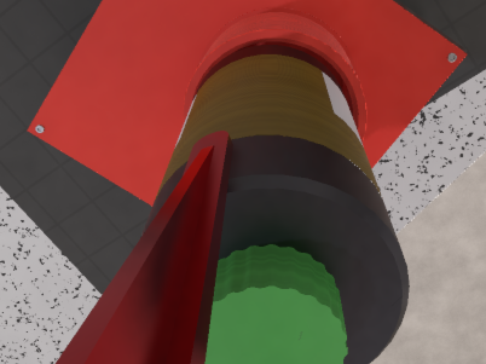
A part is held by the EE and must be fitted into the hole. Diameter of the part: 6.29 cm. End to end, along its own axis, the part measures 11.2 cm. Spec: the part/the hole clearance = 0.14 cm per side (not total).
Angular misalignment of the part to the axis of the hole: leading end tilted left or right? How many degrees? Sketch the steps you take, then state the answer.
Leading end at (269, 117)
50 mm back along its center line: (269, 182)
If it were straight, that would be at (264, 174)
The difference has a component of 5.5 px right
At about 3.18 px/mm, that's 5.5 / 3.18 = 1.7 mm
Its back end leans asin(1.7 / 50) = 2° that way, so its leading end points left
Answer: left, 2 degrees

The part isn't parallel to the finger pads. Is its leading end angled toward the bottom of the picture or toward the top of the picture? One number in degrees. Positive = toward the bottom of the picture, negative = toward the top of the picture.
0

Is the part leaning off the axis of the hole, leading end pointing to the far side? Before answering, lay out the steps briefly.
Leading end at (269, 117)
50 mm back along its center line: (269, 182)
If it were straight, that would be at (264, 174)
The difference has a component of 8.0 px to the far side
At about 2.87 px/mm, that's 8.0 / 2.87 = 2.8 mm
Its back end leans asin(2.8 / 50) = 3° that way, so its leading end points to the near side
Answer: no

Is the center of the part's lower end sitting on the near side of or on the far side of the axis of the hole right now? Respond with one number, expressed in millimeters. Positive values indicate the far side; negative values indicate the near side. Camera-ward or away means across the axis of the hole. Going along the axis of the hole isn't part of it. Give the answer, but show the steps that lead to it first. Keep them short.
Leading end at (269, 117), hole at (274, 120)
Gap along the axis ≈ 2.6 mm
Pushed straight in, it lands at (269, 115)
Its miss has a component of 4.7 px to the near side
Scale that way ≈ 2.26 px/mm
Offset = 4.7 / 2.26 = 2.1 mm
Answer: -2.1
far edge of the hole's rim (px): (268, 190)
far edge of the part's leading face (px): (264, 179)
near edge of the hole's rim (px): (280, 43)
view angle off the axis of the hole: 21 degrees
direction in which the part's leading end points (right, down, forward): [0.01, -0.34, 0.94]
